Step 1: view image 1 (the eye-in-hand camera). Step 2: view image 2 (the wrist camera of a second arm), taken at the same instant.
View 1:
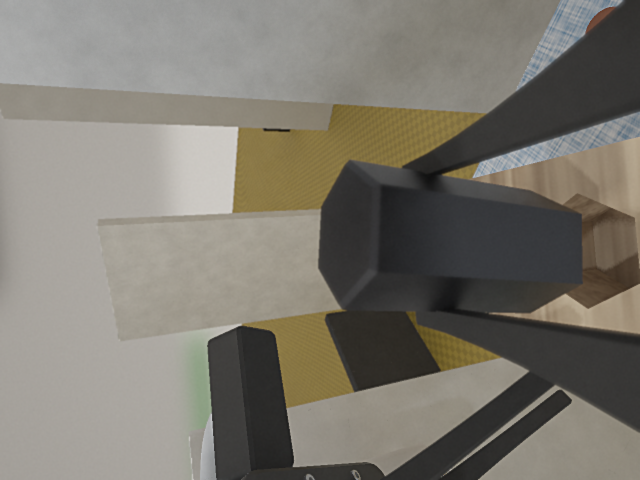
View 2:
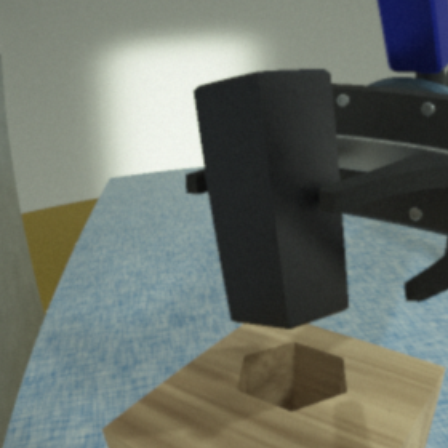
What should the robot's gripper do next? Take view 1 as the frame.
Swing the held insert's rear end 8.5° down in the image, pivoting on its tip. Shift the held insert 1.6 mm down in the image and 1.1 mm farther from the camera. Then guide it straight in.
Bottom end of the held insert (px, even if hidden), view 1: (533, 251)
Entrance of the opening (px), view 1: (582, 250)
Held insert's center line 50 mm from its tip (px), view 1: (382, 236)
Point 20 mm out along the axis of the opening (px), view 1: (535, 256)
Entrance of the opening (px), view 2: (292, 373)
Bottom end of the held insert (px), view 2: (290, 304)
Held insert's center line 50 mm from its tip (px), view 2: (267, 121)
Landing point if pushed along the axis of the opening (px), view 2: (289, 369)
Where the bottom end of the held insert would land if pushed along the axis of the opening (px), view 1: (585, 245)
